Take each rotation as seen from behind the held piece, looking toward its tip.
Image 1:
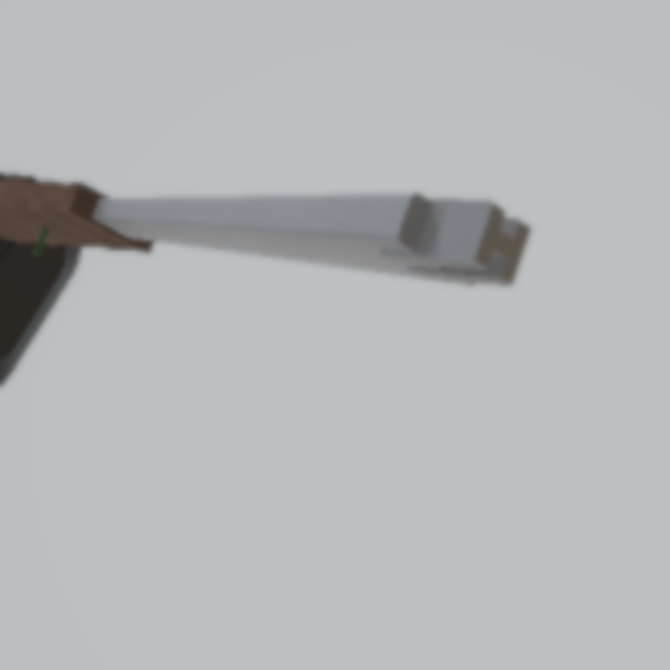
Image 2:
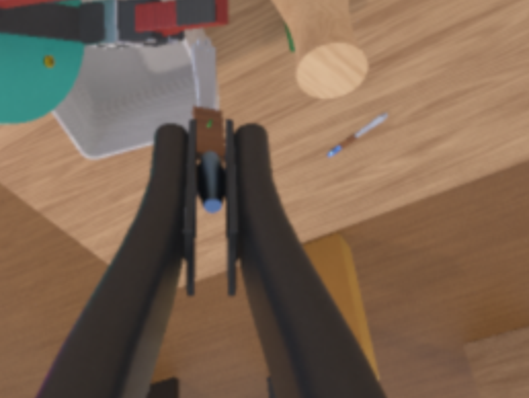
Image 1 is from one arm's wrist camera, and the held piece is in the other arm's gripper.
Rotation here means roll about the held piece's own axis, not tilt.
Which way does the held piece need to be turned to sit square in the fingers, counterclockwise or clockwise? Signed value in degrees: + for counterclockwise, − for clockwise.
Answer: +13
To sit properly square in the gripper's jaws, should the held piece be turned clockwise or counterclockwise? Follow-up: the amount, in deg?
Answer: 13° counterclockwise
